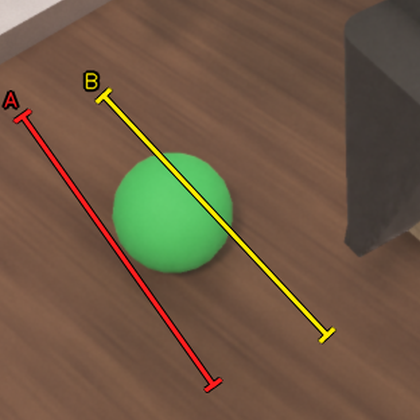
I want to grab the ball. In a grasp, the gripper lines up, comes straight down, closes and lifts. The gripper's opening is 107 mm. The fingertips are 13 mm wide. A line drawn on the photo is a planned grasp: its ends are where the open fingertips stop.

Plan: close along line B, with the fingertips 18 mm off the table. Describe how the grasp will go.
It's held firmly, and lifts cleanly.
